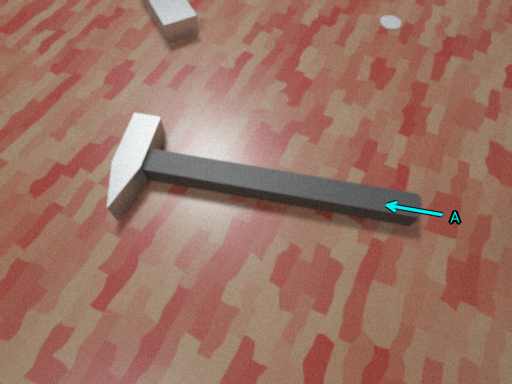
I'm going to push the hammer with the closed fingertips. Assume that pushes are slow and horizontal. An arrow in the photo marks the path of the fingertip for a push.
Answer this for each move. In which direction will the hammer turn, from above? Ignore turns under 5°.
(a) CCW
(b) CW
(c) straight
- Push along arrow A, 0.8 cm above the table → c
